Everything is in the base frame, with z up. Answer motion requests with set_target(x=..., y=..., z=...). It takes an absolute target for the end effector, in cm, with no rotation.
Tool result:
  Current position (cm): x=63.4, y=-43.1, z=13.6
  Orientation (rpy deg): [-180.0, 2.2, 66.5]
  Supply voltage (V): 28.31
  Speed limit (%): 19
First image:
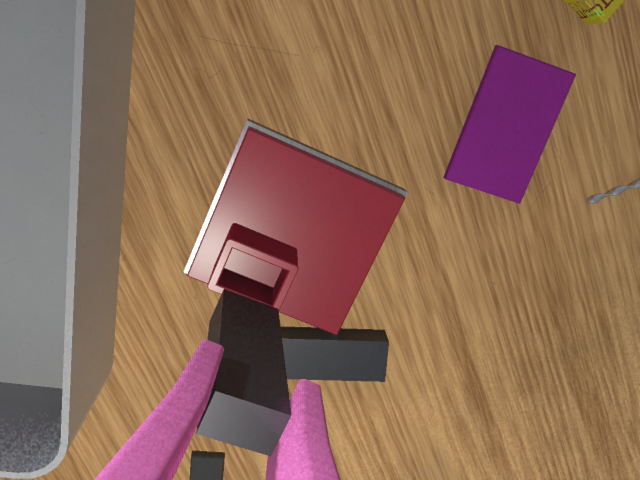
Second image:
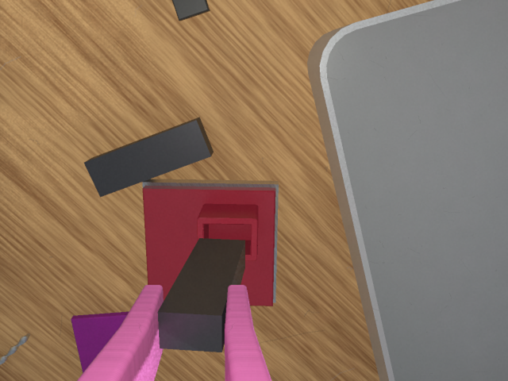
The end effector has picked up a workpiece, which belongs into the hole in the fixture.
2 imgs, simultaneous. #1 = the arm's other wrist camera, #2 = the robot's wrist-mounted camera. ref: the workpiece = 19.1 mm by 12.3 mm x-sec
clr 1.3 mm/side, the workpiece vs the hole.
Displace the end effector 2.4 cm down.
set_target(x=63.4, y=-43.1, z=11.2)
